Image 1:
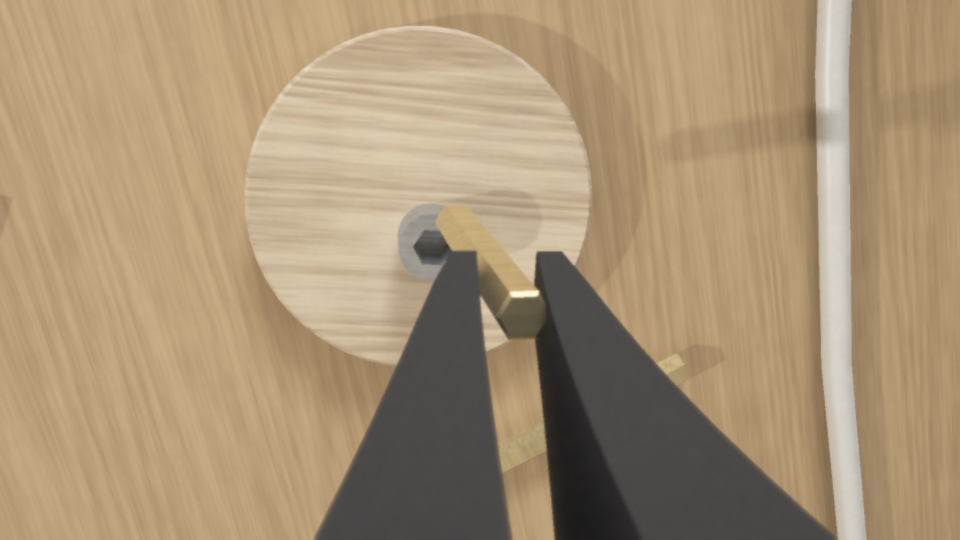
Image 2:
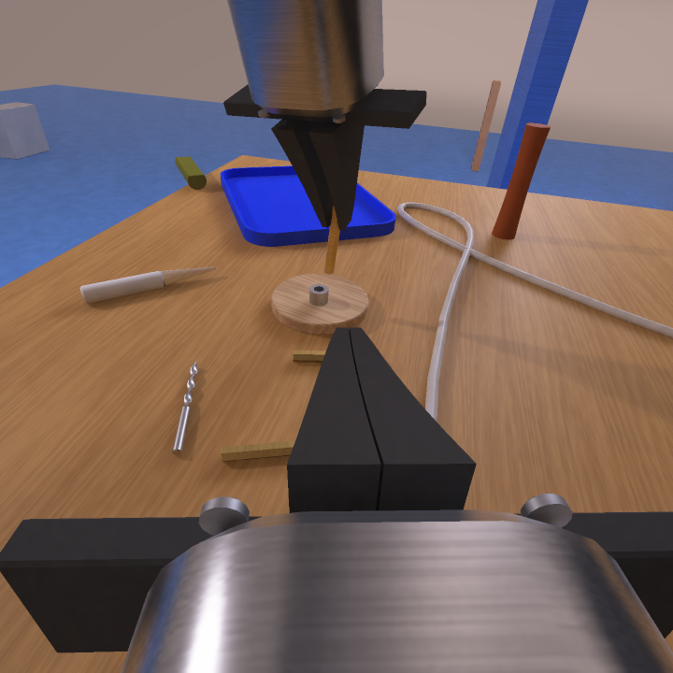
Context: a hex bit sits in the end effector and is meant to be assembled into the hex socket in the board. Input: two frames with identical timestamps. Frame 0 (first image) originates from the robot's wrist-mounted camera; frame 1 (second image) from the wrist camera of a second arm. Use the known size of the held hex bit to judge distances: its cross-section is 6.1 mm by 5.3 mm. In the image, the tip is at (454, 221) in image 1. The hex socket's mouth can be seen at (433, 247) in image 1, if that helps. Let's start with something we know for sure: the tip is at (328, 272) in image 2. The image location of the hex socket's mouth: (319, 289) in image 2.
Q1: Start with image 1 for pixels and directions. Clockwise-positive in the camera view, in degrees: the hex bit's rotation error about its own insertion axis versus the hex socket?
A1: -3.8°
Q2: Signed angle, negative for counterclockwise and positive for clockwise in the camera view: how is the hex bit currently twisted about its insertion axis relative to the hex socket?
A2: -3.8°
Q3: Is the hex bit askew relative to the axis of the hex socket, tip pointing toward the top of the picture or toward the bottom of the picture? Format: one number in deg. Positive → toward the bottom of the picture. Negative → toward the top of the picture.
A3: -1.0
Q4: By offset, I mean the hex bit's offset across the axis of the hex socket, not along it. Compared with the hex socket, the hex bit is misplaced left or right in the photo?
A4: Right
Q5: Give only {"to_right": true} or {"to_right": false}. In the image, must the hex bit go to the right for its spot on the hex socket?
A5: {"to_right": false}
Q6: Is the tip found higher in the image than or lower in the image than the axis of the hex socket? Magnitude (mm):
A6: higher, 6.4 mm
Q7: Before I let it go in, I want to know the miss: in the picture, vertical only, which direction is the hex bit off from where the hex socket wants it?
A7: Up
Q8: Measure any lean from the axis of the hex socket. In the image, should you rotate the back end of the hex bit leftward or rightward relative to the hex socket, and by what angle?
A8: Leftward, 5.2°
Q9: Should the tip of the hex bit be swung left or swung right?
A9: It should be swung right.
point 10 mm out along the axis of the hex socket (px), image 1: (436, 263)
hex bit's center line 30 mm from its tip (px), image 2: (335, 224)
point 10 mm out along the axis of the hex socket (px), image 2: (319, 273)
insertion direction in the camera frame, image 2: [-0.06, 0.80, 0.60]
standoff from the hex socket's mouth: 9.0 mm
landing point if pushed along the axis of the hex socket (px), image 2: (328, 285)
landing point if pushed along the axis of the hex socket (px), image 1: (450, 208)
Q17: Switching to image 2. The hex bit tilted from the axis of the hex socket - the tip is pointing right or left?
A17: left
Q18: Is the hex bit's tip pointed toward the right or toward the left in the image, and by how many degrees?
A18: Toward the left, 4.3°
